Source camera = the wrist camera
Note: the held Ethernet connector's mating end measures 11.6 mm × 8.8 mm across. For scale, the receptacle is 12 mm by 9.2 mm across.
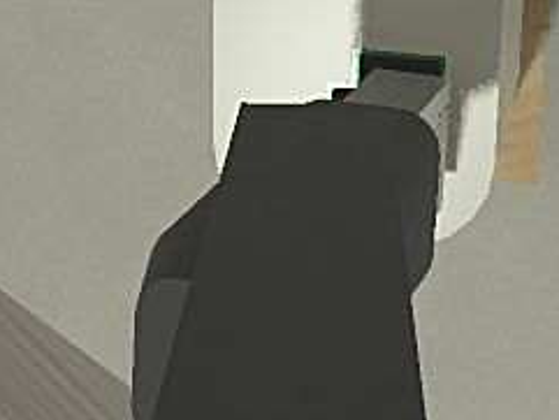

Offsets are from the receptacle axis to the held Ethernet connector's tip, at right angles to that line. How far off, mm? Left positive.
-1.5 mm
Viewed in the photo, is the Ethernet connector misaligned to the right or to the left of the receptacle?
Right
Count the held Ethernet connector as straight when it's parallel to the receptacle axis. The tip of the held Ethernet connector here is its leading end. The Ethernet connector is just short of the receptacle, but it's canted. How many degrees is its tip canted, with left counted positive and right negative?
-8°
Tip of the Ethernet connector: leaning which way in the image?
Right
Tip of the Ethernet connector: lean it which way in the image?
Left
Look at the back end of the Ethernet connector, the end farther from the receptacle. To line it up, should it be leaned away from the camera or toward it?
Away
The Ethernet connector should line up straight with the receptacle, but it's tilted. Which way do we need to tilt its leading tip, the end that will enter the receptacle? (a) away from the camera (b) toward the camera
b
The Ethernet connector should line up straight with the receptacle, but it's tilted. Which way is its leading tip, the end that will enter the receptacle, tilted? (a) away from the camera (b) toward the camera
a
